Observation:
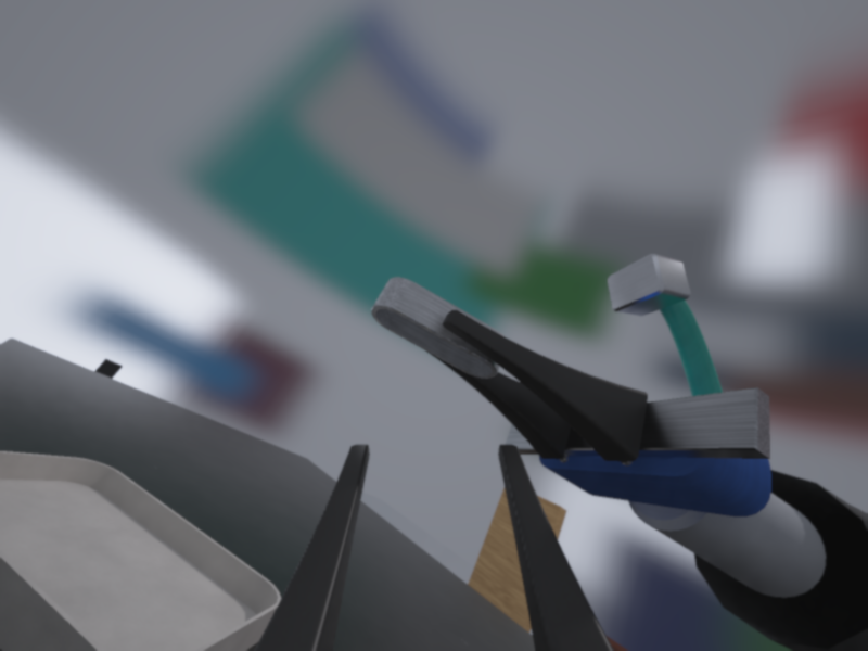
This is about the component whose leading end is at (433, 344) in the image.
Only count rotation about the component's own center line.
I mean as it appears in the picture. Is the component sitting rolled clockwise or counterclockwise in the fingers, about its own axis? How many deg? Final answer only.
Counterclockwise, 4.0°
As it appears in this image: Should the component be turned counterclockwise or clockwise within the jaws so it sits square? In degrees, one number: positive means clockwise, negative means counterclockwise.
+4.0
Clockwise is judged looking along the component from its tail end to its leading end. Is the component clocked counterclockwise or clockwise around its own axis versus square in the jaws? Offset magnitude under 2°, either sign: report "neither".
Clockwise
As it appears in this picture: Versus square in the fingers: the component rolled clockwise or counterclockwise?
Counterclockwise
